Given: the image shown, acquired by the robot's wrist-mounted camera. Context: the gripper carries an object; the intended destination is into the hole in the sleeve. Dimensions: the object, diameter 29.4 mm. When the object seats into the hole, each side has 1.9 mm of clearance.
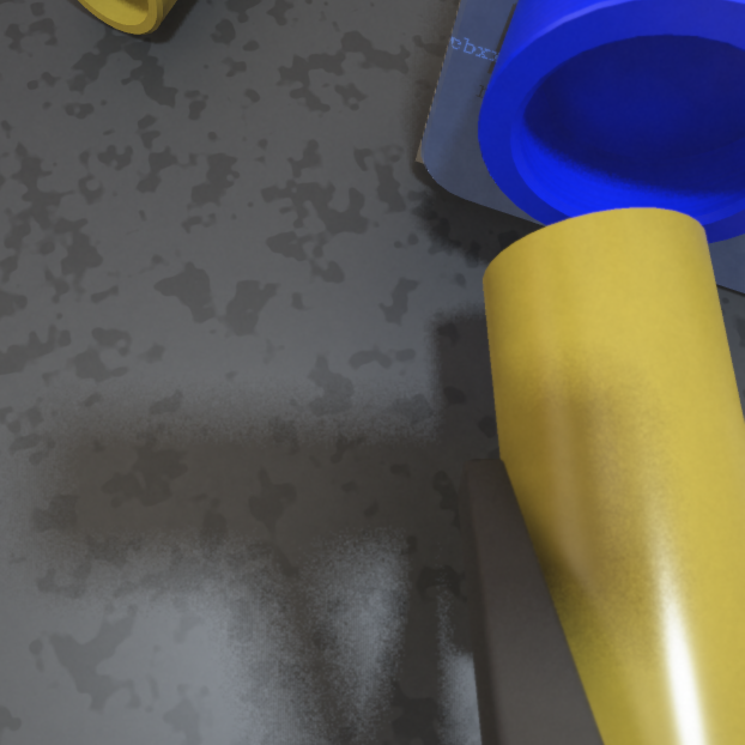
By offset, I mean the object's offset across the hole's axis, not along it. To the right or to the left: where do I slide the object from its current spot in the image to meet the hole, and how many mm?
To the right, 2.6 mm

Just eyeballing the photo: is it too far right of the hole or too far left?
It's too far left.

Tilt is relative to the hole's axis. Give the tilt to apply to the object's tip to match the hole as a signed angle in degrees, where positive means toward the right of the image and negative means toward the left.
+21°

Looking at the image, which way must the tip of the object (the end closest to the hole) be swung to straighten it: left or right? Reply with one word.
right

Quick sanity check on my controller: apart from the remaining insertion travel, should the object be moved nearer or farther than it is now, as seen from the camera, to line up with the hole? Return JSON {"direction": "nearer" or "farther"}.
{"direction": "nearer"}
